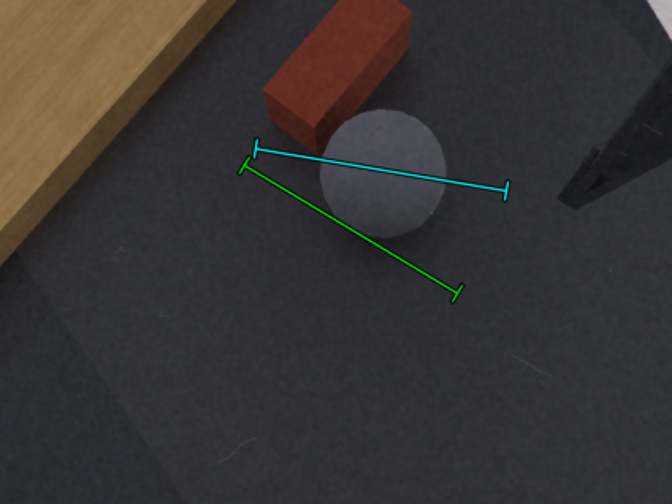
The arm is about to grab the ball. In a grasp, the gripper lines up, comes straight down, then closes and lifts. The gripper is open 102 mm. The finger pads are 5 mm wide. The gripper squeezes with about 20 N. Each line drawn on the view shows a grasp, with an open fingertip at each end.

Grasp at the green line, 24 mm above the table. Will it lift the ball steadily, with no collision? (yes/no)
no
